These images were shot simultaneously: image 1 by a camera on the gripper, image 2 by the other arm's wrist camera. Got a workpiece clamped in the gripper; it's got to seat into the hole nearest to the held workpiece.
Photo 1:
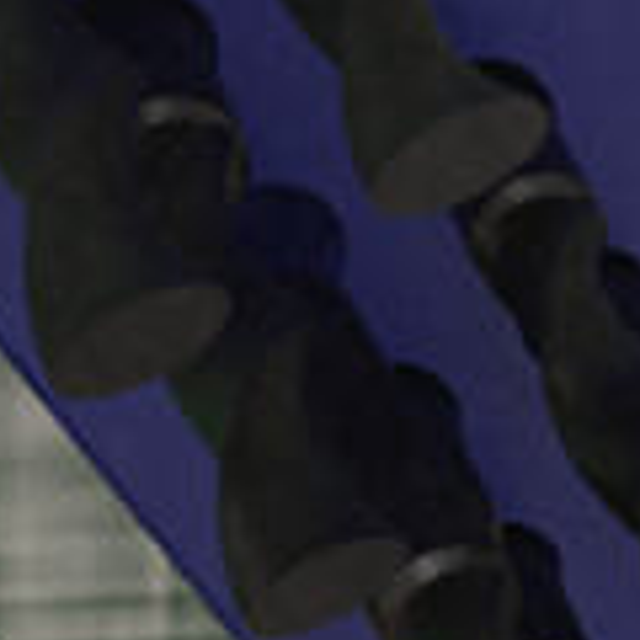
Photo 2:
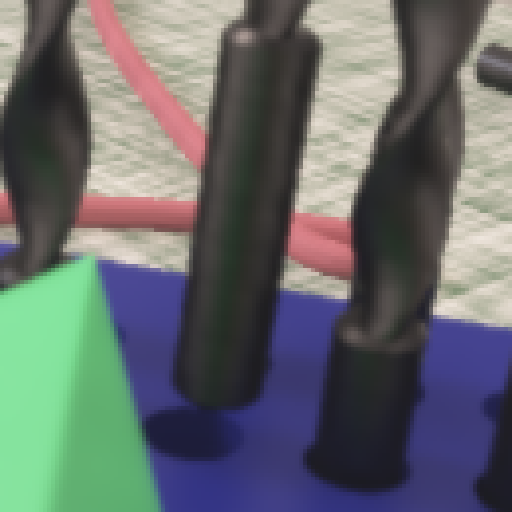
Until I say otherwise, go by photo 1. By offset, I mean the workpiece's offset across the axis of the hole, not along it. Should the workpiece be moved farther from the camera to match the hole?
No
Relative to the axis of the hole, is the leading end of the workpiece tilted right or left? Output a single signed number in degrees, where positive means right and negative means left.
-5
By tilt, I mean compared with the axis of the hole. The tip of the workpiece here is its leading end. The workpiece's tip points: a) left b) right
a
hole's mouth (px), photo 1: [270, 254]
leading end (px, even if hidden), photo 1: [288, 324]
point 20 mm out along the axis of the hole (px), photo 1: [338, 426]
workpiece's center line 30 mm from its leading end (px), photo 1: [442, 597]
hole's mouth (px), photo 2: [192, 433]
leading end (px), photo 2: [215, 394]
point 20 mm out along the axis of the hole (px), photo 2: [213, 229]
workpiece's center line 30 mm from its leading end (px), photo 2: [269, 54]
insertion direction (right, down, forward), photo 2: [-0.07, 0.84, 0.54]
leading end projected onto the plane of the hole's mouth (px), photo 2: [210, 442]
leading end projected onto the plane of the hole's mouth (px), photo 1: [273, 284]
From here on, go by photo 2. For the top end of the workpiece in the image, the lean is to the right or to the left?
right
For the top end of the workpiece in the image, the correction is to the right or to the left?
left
